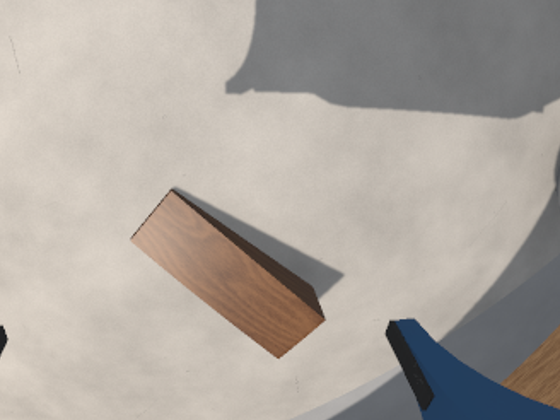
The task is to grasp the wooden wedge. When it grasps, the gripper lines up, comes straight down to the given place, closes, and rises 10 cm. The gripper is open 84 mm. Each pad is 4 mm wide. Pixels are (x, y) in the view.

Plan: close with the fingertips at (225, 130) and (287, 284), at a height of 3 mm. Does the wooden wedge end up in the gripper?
No
